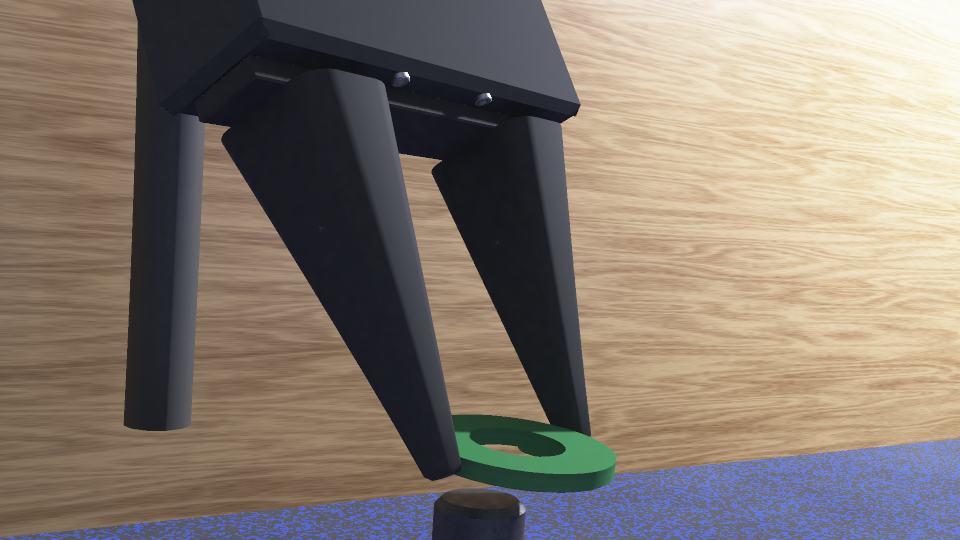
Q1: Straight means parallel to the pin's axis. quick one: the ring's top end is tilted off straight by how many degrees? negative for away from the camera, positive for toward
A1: +3°
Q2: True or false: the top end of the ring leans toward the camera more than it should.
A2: True
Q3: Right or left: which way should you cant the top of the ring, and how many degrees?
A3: Left, 4 degrees
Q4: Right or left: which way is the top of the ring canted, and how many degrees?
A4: Right, 4 degrees
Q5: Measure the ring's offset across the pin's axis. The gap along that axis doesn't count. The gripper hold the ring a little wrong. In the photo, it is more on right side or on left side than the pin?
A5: Right side
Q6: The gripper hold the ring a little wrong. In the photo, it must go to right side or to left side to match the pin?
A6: Left side
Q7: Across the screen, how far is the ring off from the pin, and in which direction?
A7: 8 mm to the right
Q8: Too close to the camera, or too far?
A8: Too close.
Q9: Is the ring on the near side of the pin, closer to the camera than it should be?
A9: Yes
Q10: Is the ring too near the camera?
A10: Yes
